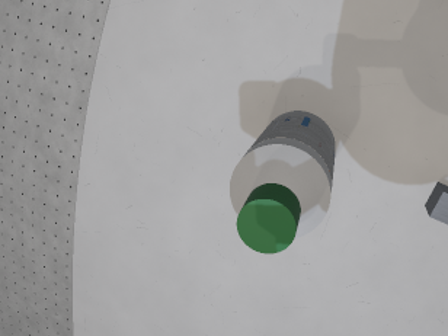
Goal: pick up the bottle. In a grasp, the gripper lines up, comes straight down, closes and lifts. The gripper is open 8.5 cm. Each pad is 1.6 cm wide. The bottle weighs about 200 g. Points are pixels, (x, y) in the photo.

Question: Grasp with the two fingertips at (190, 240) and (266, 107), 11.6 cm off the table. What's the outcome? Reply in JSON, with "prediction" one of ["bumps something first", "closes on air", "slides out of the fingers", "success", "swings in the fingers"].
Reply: {"prediction": "closes on air"}
